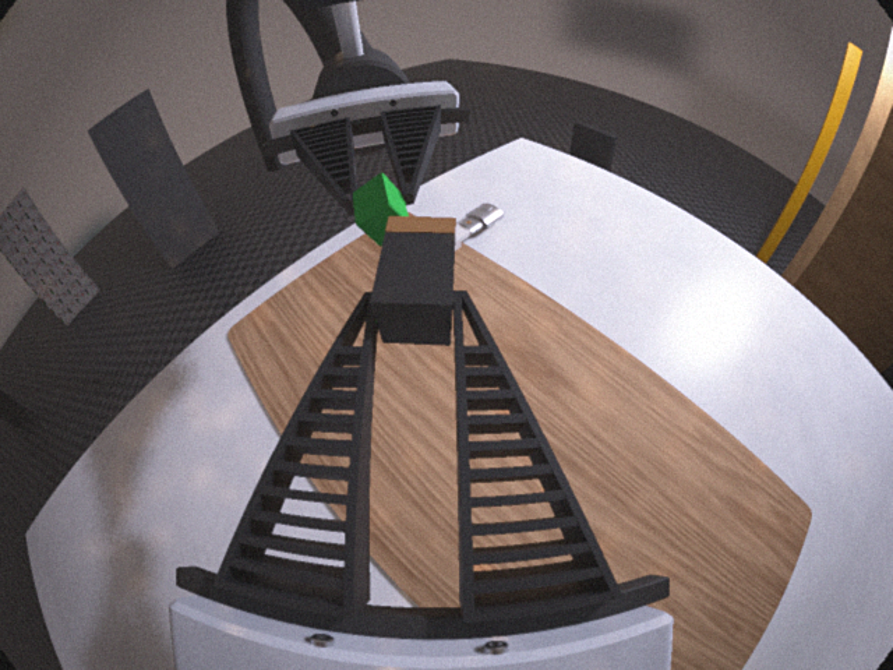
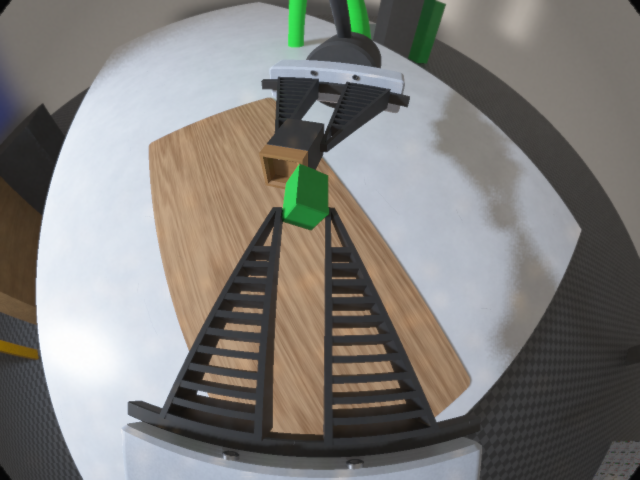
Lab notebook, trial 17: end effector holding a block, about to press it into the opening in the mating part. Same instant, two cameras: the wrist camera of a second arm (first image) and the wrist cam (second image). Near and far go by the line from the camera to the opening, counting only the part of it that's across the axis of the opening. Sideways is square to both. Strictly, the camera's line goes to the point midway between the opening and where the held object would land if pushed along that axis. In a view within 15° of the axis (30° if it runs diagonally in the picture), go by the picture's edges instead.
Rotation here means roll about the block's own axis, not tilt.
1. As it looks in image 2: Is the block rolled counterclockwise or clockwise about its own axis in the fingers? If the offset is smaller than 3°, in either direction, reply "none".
clockwise
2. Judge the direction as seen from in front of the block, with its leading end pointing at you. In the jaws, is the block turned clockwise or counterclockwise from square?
counterclockwise
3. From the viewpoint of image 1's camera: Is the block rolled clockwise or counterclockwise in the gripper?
counterclockwise
